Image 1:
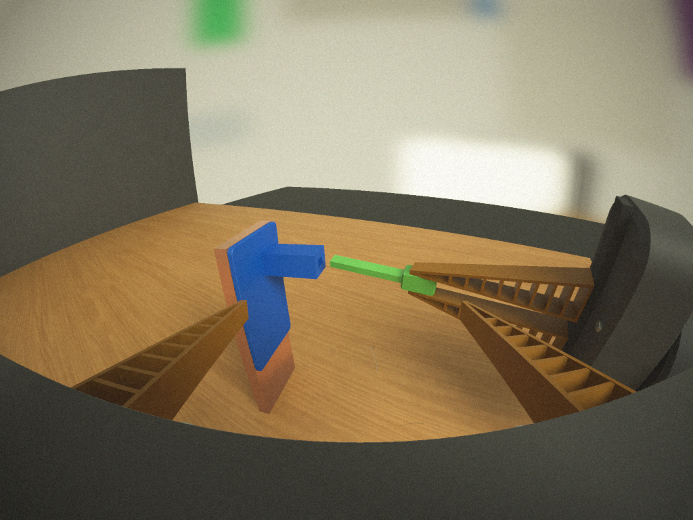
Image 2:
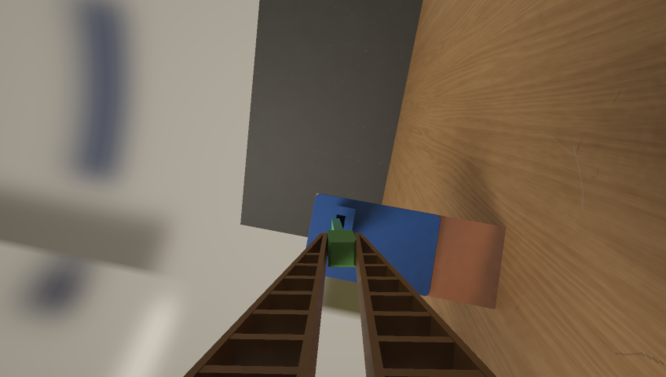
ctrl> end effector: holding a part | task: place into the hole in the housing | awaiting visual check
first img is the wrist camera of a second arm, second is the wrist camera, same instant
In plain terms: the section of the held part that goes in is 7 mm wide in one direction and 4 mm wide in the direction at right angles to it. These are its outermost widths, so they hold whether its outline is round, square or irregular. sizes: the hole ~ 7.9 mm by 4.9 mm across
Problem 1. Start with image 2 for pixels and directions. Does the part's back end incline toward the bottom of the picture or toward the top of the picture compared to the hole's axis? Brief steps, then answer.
Leading end at (335, 225)
50 mm back along its center line: (340, 246)
If it were straight, that would be at (329, 226)
The difference has a component of 20.4 px toward the bottom of the picture
At about 2.71 px/mm, that's 20.4 / 2.71 = 7.5 mm
Its back end leans asin(7.5 / 50) = 9° that way, so its leading end points toward the top of the picture
So: down
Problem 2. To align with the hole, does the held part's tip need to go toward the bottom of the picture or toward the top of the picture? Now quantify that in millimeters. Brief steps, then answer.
Leading end at (335, 225), hole at (340, 222)
Gap along the axis ≈ 8.1 mm
Pushed straight in, it lands at (336, 224)
Its miss has a component of 2.7 px toward the bottom of the picture
Scale that way ≈ 1.81 px/mm
Offset = 2.7 / 1.81 = 1.5 mm
So: up, 1.5 mm
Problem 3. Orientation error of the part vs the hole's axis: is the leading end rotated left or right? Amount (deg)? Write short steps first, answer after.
Leading end at (335, 225)
50 mm back along its center line: (340, 246)
If it were straight, that would be at (329, 226)
The difference has a component of 11.3 px right
At about 2.68 px/mm, that's 11.3 / 2.68 = 4.2 mm
Its back end leans asin(4.2 / 50) = 5° that way, so its leading end points left
So: left, 5 deg
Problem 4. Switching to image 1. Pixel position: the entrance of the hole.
(320, 261)
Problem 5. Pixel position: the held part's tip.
(332, 260)
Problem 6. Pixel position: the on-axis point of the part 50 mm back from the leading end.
(418, 279)
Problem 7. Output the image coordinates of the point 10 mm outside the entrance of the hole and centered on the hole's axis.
(336, 262)
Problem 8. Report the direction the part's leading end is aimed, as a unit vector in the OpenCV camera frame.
[-0.93, -0.20, 0.31]
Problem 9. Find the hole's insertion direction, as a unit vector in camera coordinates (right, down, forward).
[-0.97, -0.05, 0.23]
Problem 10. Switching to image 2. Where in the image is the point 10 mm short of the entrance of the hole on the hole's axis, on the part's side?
(339, 222)
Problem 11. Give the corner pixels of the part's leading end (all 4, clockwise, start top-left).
(331, 218), (339, 218), (339, 231), (331, 231)
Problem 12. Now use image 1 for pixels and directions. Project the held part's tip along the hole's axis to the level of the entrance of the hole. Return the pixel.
(319, 260)
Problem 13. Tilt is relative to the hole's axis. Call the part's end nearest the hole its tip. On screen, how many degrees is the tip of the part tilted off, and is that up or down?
9°, up
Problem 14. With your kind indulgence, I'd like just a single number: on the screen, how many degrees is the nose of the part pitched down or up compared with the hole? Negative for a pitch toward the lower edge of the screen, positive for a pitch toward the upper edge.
+9°
